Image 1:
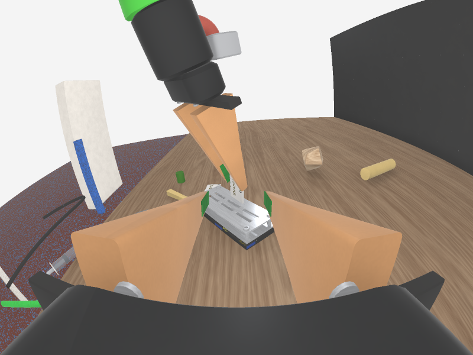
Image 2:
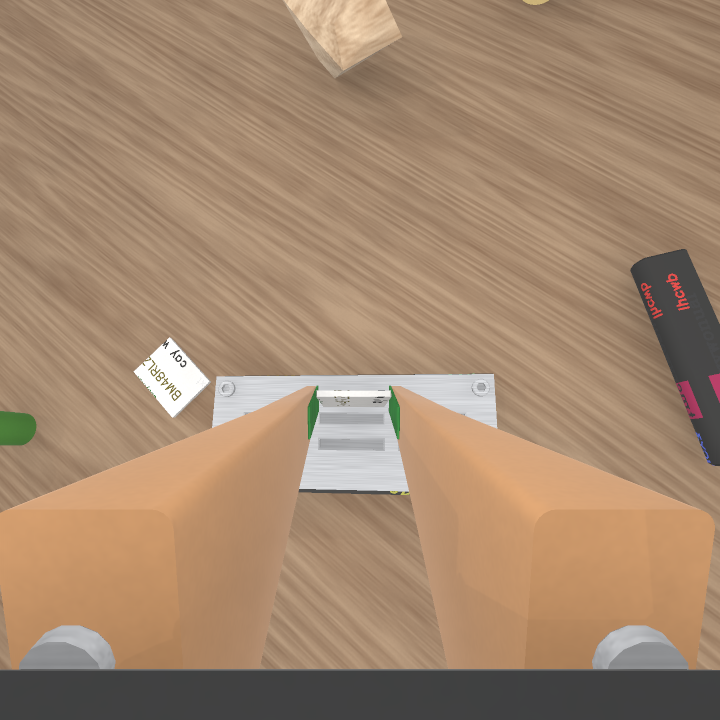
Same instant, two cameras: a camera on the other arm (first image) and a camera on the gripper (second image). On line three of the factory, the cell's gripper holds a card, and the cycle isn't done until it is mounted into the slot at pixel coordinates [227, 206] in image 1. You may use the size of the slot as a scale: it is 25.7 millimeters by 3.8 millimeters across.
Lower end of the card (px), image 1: (237, 199)
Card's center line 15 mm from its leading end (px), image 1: (236, 189)
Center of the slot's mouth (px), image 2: (351, 444)
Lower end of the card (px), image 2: (353, 404)
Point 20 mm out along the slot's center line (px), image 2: (344, 443)
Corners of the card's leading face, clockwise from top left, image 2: (323, 401), (384, 401), (384, 407), (323, 407)
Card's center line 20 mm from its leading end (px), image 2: (353, 398)
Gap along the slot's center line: 4.1 mm
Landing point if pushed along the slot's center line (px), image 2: (354, 405)
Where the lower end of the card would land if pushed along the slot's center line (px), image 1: (237, 202)
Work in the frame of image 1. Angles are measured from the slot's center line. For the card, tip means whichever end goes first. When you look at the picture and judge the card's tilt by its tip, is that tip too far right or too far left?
The tip is too far left.
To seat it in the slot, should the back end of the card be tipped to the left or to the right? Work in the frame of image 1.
left
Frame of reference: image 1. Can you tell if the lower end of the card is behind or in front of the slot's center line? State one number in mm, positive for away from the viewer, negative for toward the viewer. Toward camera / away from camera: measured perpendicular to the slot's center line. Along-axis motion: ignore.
+7.3
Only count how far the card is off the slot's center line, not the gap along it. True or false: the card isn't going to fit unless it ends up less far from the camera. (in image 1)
True
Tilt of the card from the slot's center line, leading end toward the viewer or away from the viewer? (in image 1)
Away
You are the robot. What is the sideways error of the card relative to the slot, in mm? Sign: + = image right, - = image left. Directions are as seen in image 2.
+1.6 mm
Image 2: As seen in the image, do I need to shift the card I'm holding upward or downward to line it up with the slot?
downward
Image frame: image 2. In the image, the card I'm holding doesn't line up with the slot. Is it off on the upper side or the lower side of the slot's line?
upper
